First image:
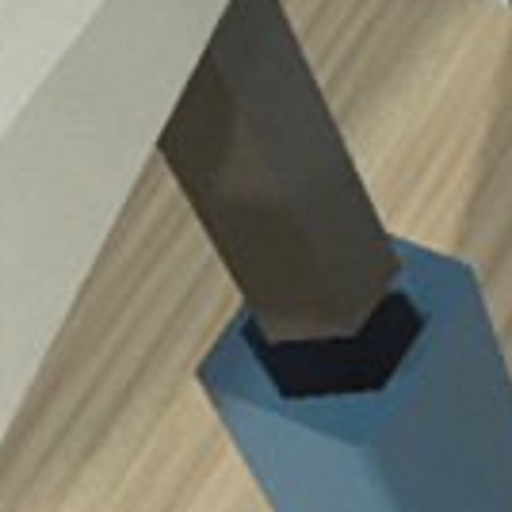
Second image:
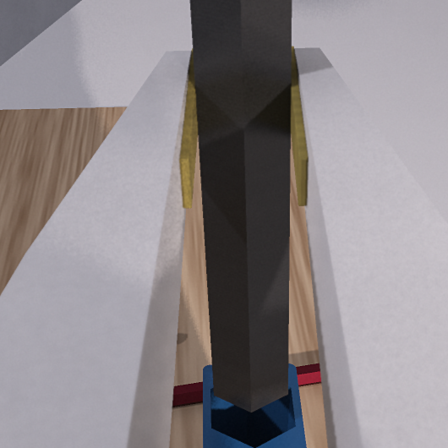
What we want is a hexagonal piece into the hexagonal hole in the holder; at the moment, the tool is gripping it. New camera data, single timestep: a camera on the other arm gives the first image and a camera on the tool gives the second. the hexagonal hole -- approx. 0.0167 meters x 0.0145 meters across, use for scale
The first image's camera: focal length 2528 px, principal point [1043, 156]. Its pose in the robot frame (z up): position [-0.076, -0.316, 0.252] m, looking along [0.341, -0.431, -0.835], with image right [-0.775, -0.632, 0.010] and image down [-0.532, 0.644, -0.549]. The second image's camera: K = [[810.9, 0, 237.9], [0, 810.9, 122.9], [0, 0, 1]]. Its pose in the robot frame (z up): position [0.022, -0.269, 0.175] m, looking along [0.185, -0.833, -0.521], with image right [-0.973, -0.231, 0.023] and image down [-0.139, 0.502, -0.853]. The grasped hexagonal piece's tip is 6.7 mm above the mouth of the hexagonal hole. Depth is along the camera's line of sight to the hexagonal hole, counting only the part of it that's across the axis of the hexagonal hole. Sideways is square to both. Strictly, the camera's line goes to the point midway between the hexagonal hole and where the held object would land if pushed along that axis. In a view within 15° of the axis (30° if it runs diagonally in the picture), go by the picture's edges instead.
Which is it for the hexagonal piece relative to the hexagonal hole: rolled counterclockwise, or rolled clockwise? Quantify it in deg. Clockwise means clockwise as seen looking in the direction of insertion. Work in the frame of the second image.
2° clockwise
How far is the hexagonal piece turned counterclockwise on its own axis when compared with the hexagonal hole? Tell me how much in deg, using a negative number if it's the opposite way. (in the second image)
-2
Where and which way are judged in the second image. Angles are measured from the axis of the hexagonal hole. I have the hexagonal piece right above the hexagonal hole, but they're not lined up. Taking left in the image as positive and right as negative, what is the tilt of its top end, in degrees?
3°
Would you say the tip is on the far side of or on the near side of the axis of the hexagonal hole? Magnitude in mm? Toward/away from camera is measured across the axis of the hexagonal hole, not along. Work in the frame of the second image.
0.6 mm to the far side
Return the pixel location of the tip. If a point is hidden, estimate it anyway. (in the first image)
[318, 275]
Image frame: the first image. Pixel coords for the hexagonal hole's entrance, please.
[336, 322]
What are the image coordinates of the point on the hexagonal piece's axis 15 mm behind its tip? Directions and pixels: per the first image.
[267, 176]
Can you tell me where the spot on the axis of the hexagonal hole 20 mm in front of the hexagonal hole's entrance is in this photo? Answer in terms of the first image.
[280, 199]
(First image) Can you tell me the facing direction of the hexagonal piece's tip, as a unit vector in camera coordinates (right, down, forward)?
[0.03, 0.57, 0.82]
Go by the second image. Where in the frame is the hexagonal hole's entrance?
[252, 407]
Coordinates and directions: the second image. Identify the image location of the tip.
[250, 377]
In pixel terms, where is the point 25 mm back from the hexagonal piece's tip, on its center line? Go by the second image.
[247, 267]
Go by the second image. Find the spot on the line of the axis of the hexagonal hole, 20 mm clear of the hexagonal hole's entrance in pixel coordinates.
[256, 324]
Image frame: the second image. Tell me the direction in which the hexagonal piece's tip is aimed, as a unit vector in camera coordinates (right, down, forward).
[0.03, 0.85, 0.52]
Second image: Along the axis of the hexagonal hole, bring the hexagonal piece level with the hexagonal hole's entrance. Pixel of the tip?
[249, 404]
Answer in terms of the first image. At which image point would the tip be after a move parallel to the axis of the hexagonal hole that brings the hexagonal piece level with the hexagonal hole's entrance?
[336, 314]
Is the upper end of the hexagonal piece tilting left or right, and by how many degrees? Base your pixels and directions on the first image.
Left, 2 degrees
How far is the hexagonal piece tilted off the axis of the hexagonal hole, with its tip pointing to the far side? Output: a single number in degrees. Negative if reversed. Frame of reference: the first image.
-2
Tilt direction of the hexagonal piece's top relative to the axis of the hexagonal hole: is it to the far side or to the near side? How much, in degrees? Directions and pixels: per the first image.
2° to the far side
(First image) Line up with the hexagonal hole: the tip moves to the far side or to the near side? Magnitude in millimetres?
0.7 mm to the near side
